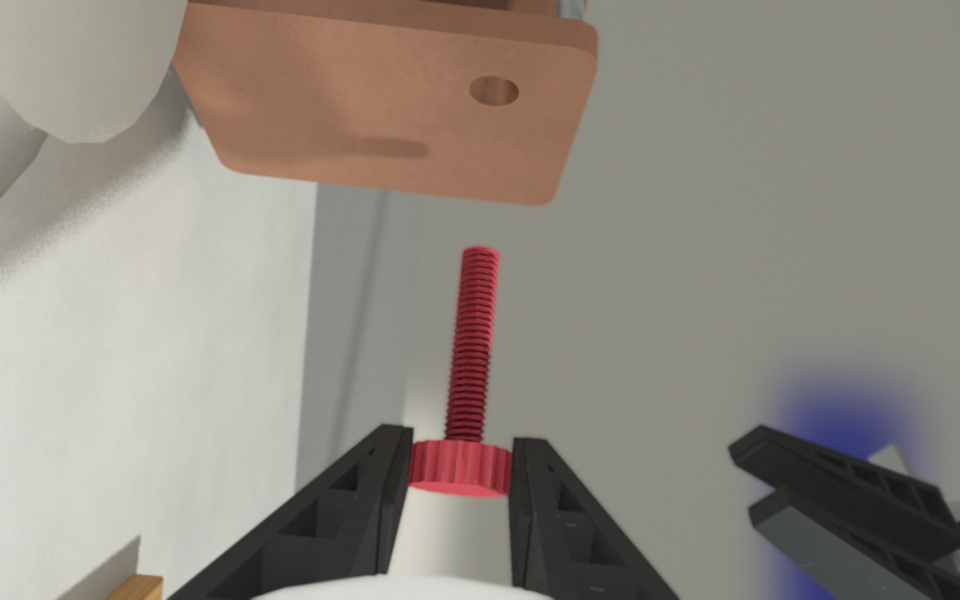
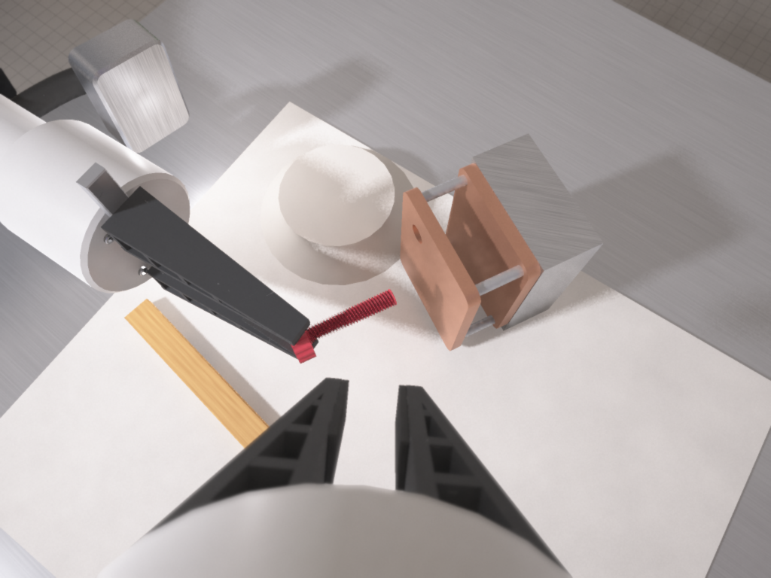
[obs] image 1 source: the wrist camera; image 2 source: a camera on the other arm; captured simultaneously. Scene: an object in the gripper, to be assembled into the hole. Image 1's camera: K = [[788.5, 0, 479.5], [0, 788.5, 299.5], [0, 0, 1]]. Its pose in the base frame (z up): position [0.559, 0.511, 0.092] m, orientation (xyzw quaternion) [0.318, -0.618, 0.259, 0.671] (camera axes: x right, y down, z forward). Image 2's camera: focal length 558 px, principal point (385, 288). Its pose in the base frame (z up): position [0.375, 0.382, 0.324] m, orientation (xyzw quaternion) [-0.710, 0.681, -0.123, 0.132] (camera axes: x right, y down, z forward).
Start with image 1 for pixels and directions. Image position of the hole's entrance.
(494, 91)
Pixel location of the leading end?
(480, 253)
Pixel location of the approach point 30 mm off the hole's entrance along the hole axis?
(480, 235)
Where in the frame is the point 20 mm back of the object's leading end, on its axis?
(472, 346)
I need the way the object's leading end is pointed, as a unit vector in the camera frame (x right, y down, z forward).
[0.09, -0.93, 0.35]
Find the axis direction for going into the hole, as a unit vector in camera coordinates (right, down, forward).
[0.09, -0.93, 0.35]
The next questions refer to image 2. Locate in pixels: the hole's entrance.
(417, 234)
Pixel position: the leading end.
(393, 296)
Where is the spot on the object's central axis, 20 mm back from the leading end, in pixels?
(351, 315)
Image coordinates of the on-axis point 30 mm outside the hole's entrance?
(357, 260)
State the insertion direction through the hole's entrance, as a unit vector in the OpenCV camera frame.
[0.90, -0.41, 0.15]
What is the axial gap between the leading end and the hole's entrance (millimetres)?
23.4
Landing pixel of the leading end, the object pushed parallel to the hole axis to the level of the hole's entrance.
(440, 275)
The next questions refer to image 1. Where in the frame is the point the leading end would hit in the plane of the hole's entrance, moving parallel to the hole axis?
(490, 154)
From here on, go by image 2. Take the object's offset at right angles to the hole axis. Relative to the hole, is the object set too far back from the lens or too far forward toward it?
Too far forward toward the lens, 9.1 mm.
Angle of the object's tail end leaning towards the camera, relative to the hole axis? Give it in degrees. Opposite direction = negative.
0.0
